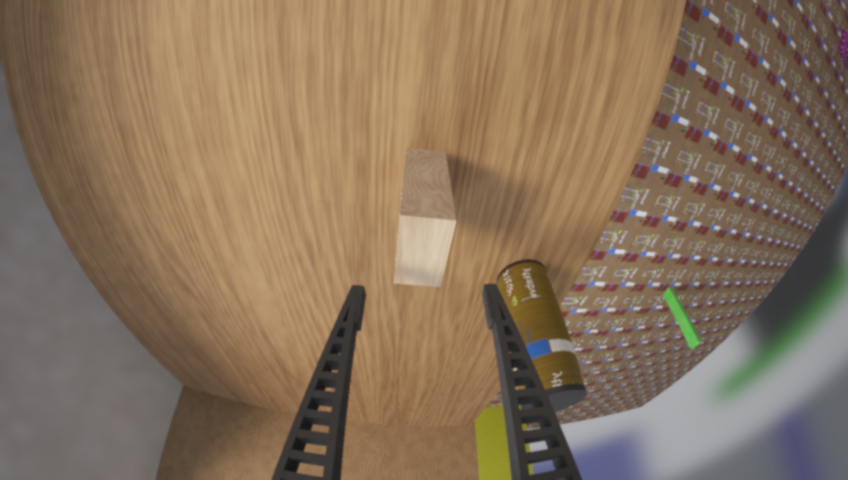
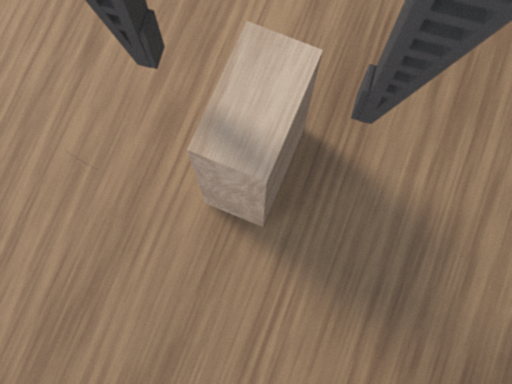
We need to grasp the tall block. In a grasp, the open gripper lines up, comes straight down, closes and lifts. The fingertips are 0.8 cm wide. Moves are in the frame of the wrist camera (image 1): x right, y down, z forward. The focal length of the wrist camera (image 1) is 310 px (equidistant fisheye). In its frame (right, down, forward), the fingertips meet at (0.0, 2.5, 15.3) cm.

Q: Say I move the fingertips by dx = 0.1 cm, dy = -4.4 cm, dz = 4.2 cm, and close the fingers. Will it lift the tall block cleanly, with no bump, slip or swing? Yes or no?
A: Yes

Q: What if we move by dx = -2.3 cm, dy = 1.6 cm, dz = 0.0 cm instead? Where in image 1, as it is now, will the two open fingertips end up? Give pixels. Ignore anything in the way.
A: (323, 318) and (436, 319)

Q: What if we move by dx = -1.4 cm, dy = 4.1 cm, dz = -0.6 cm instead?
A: (339, 367) and (454, 368)
